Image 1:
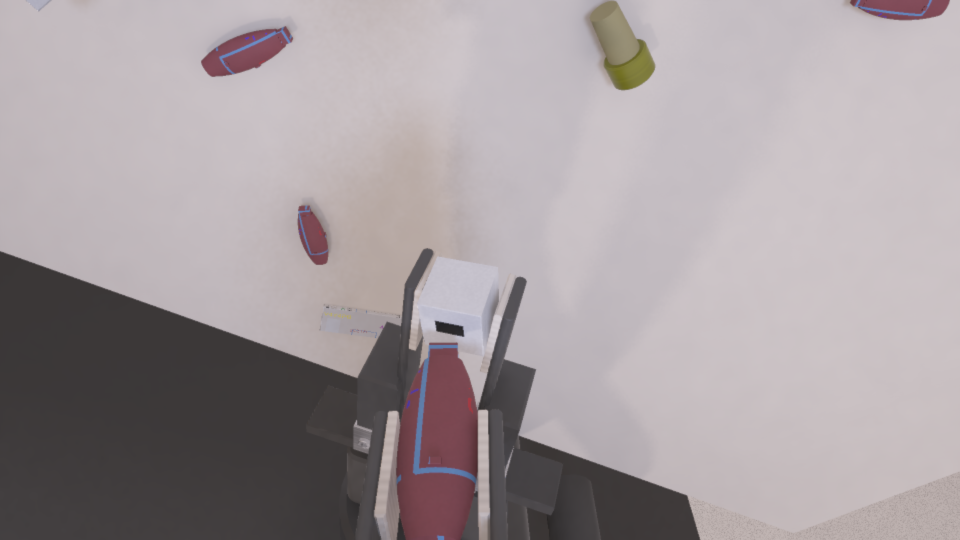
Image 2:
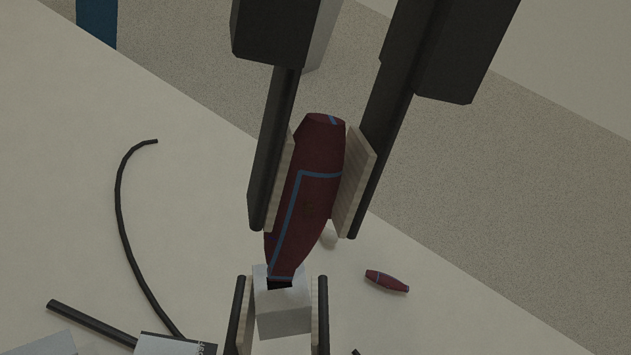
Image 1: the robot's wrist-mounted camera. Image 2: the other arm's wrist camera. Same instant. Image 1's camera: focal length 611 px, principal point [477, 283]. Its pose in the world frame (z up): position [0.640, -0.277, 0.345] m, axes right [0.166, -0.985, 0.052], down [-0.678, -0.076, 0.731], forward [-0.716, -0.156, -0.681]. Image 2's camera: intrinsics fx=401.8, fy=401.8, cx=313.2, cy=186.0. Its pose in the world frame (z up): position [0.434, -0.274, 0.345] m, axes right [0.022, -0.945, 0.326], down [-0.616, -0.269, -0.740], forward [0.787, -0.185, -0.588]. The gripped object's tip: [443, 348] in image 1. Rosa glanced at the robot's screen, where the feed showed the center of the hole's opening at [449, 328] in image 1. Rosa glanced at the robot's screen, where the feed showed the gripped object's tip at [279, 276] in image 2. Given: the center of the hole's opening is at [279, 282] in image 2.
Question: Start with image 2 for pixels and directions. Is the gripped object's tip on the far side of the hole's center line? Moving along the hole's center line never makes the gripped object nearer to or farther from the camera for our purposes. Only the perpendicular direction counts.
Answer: no
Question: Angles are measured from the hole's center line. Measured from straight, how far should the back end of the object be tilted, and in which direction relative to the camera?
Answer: 11°, toward the camera
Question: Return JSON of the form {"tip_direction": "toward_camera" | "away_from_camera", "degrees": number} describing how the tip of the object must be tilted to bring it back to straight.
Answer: {"tip_direction": "away_from_camera", "degrees": 11}
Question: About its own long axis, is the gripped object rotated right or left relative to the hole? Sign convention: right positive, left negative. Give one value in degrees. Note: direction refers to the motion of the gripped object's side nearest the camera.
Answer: 0
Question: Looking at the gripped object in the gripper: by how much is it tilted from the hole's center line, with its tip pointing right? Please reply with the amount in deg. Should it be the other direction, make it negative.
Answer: -16
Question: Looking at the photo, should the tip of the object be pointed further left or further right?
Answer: It should be pointed further right.
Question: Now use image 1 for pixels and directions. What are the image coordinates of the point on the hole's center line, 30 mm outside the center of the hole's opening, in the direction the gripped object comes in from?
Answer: [411, 429]
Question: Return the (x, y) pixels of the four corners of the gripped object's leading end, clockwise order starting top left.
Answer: [429, 342], [457, 341], [458, 354], [430, 354]
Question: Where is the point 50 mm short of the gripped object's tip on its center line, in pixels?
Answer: [433, 529]
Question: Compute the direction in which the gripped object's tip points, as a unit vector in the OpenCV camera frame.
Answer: [0.00, -0.63, 0.78]
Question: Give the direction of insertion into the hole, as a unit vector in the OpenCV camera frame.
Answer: [0.27, -0.74, 0.62]
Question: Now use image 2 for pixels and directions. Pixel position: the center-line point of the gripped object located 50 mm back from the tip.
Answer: [322, 129]
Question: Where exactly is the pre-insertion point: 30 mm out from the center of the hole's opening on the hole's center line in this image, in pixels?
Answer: [274, 219]
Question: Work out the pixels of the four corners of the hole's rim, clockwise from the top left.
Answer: [266, 277], [290, 273], [292, 286], [267, 290]
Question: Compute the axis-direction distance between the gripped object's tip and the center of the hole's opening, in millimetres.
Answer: 5.4 mm
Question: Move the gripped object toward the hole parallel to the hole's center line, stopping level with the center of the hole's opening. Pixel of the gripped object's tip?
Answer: [279, 285]
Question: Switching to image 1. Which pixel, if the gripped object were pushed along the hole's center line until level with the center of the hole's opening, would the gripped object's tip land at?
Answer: [449, 332]
